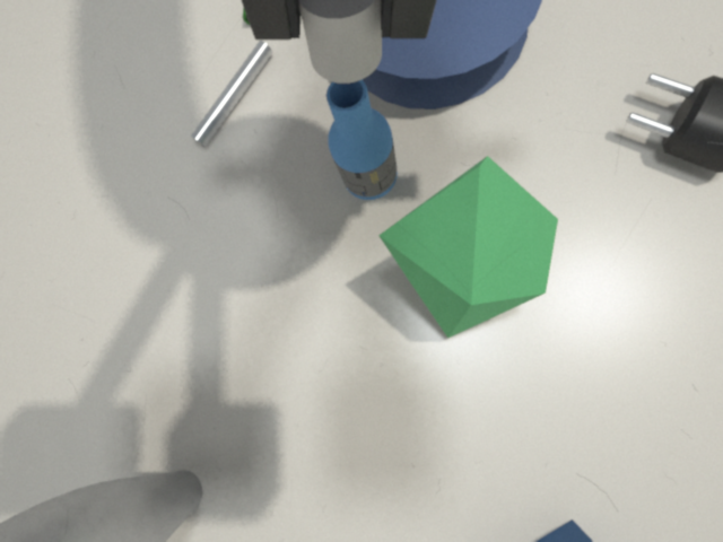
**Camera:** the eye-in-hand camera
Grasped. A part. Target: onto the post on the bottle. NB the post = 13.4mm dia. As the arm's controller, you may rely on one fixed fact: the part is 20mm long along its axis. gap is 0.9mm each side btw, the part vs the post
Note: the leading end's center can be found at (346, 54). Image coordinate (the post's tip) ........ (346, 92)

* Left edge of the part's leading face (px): (311, 63)
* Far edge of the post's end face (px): (341, 75)
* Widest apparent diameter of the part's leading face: 72 px
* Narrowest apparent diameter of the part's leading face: 56 px
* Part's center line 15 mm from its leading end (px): (340, 6)
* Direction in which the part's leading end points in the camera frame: [0.07, 0.31, 0.95]
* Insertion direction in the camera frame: [0.16, 0.20, 0.97]
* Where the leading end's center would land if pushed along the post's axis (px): (355, 92)
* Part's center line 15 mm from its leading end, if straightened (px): (335, 12)
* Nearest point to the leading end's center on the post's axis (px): (335, 54)
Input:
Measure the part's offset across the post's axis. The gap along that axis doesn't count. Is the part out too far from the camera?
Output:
No
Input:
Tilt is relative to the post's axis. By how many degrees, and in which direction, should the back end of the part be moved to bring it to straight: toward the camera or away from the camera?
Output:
5°, toward the camera
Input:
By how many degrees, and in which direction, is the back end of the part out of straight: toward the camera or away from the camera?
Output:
5°, away from the camera
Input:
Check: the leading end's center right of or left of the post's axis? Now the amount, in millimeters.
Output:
Right, 2.9 mm
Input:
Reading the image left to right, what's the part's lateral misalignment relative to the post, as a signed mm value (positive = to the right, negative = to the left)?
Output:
+2.9 mm
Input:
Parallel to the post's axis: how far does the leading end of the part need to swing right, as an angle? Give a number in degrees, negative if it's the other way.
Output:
6
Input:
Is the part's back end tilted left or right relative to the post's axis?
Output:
Right
